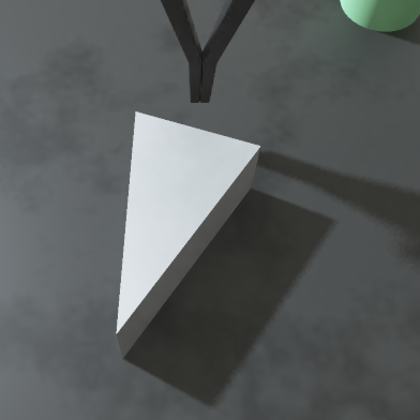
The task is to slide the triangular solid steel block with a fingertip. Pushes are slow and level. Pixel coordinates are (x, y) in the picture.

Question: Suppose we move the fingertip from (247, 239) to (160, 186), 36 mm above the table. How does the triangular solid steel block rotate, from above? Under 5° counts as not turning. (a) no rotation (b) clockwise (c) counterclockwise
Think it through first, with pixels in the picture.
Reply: In the picture, it goes mostly left.
The center of mass is at (172, 210). Projected to the push's height, it's at (173, 194).
The push's line passes through the center of mass.
Pushing left, through the center of mass, slides it with almost no turn.
Answer: a
